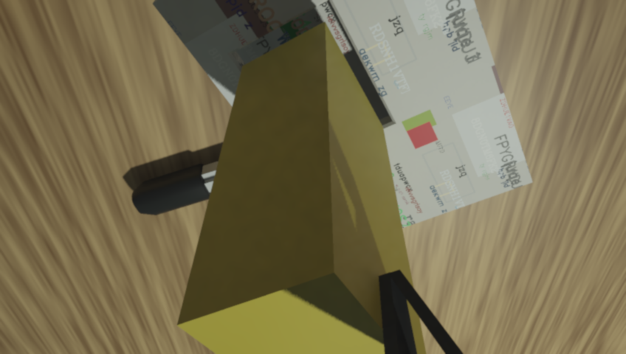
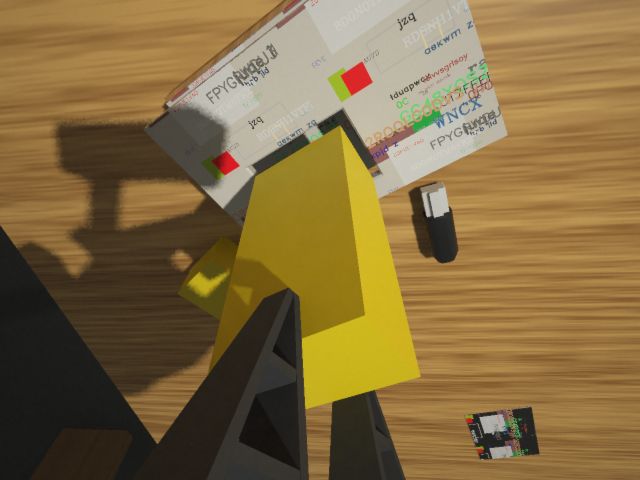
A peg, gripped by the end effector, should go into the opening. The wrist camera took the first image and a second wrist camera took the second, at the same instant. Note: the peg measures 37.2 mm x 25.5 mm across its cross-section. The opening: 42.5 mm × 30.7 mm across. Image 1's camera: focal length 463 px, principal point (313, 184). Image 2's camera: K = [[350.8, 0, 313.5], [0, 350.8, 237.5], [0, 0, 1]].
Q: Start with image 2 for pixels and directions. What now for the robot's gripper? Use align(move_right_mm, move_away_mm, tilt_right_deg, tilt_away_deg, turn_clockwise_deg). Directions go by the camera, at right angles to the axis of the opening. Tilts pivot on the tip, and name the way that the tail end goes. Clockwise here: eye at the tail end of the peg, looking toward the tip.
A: align(0.0, 0.0, 0, 0, 0)
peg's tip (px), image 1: (316, 98)
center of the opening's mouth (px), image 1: (316, 90)
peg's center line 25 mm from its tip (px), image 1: (316, 151)
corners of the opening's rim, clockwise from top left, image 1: (231, 54), (329, 0), (392, 122), (306, 159)
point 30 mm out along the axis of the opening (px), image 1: (316, 152)
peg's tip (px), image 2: (314, 177)
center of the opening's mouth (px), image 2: (314, 171)
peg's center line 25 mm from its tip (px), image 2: (314, 217)
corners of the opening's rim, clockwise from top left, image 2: (247, 168), (342, 109), (381, 174), (293, 220)
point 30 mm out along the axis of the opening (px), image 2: (314, 219)
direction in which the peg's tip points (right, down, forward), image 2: [0.00, -0.66, 0.75]
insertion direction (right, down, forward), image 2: [0.01, -0.66, 0.75]
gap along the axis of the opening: 5 mm
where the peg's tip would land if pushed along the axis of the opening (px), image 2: (314, 171)
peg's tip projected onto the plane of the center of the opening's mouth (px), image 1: (316, 90)
